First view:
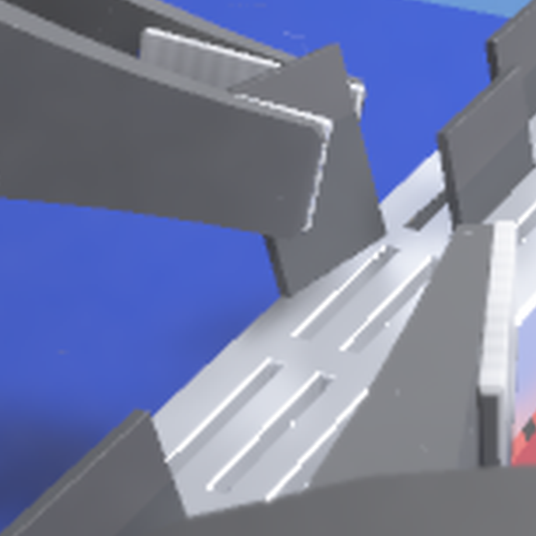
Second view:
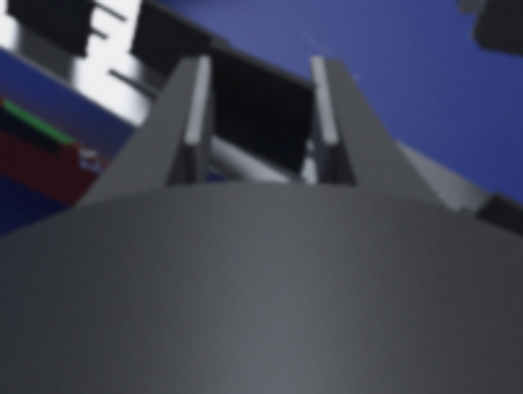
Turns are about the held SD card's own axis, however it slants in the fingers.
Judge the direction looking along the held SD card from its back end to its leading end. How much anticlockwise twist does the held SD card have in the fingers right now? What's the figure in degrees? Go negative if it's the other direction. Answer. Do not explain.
-28
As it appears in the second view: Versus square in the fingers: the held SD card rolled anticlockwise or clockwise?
Clockwise
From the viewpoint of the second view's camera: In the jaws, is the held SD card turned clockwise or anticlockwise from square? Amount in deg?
28° clockwise
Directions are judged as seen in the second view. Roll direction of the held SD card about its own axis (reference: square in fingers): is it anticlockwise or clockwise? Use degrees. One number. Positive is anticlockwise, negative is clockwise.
-28
